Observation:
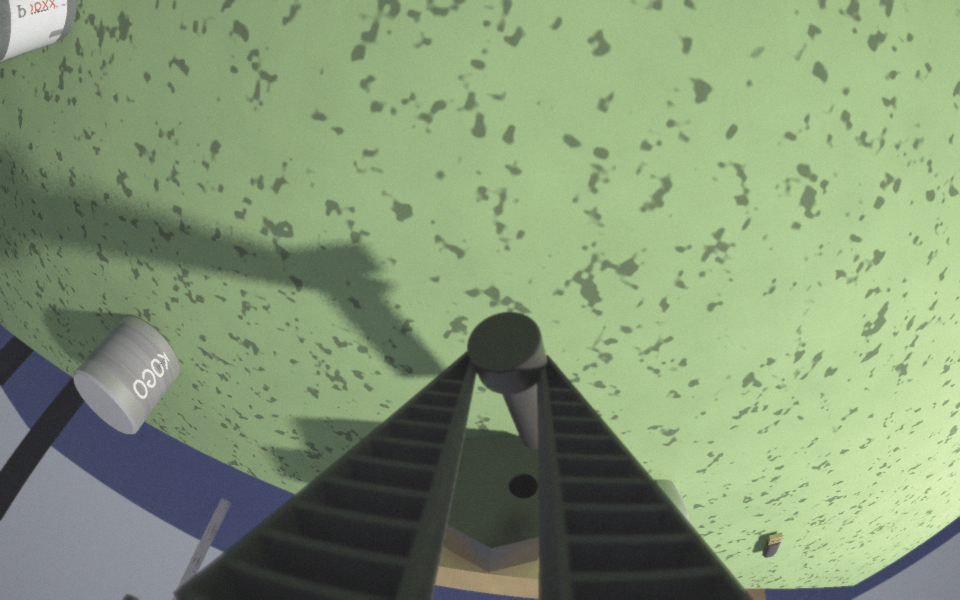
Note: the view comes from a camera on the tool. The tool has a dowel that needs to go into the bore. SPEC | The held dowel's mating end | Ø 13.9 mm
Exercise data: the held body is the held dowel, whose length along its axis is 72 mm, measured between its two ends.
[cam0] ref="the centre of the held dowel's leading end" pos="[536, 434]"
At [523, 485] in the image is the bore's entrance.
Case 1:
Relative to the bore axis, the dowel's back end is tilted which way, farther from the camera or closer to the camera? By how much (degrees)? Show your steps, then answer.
Tip at [536, 434]
50 mm back along its center line: [515, 376]
If it were straight, that would be at [550, 352]
The difference has a component of 23.6 px closer to the camera
At about 1.96 px/mm, that's 23.6 / 1.96 = 12.0 mm
Its back end leans asin(12.0 / 50) = 14° that way, so its tip points farther from the camera
Answer: 14 degrees closer
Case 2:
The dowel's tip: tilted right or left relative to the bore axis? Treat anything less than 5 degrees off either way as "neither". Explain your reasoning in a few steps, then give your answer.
Tip at [536, 434]
50 mm back along its center line: [515, 376]
If it were straight, that would be at [550, 352]
The difference has a component of 29.4 px left
At about 2.81 px/mm, that's 29.4 / 2.81 = 10.5 mm
Its back end leans asin(10.5 / 50) = 12° that way, so its tip points right
Answer: Right
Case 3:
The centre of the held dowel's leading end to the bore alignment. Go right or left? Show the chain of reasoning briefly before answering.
Tip at [536, 434], bore at [523, 485]
Gap along the axis ≈ 44.7 mm
Pushed straight in, it lands at [526, 485]
Its miss has a component of 3.3 px right
Scale that way ≈ 1.94 px/mm
Offset = 3.3 / 1.94 = 1.7 mm
Answer: Left
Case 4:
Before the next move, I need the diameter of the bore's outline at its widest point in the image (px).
29
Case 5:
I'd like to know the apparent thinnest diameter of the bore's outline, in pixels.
25
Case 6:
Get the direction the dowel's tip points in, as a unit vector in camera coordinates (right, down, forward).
[0.24, 0.65, 0.72]
